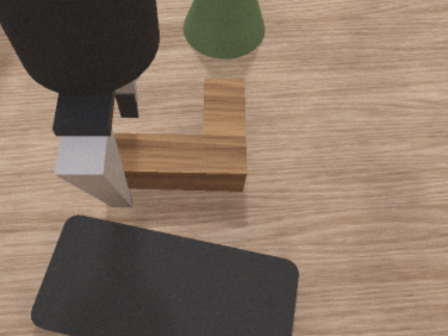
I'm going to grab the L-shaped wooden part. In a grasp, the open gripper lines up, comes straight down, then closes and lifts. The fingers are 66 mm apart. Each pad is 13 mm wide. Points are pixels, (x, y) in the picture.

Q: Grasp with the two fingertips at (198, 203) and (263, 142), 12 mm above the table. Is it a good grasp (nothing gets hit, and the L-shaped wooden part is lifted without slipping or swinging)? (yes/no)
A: no
